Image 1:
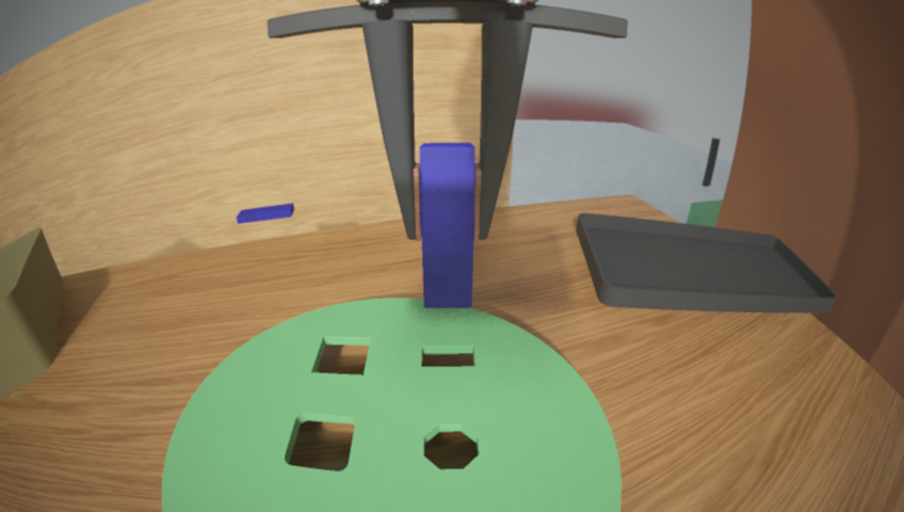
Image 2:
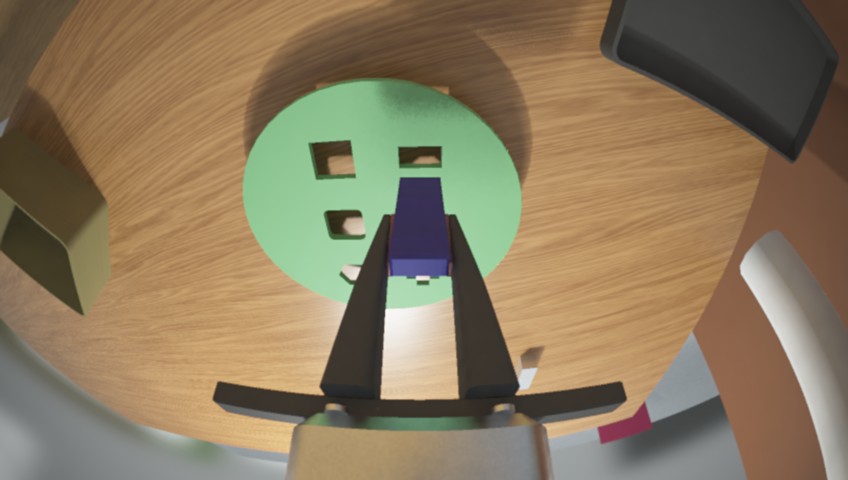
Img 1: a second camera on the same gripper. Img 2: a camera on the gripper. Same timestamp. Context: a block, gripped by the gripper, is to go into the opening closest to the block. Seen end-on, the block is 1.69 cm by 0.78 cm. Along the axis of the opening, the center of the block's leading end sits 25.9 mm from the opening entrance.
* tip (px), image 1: [447, 304]
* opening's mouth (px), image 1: [448, 355]
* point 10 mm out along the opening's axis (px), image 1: [448, 337]
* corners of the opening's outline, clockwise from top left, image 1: [422, 345], [473, 344], [475, 366], [421, 367]
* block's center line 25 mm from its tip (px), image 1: [447, 238]
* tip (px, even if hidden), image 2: [420, 184]
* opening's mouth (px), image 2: [420, 157]
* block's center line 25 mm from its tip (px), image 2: [419, 213]
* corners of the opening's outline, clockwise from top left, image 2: [397, 146], [442, 145], [442, 167], [399, 168]
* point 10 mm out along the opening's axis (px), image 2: [420, 167]
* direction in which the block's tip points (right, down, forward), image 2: [0.01, -0.54, 0.84]
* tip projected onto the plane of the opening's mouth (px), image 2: [420, 155]
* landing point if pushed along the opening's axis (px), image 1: [447, 354]

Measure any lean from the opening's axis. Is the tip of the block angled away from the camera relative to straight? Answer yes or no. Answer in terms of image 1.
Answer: no

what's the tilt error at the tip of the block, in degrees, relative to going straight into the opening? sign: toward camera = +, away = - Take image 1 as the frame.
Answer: +8.5°

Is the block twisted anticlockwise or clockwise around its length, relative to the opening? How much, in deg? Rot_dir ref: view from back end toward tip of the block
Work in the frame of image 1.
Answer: 1.2° clockwise

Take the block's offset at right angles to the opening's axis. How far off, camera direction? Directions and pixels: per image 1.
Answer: 1 mm too far from the camera.

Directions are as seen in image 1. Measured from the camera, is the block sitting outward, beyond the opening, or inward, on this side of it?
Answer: Outward

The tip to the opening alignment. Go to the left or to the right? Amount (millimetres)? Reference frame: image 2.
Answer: 0 mm
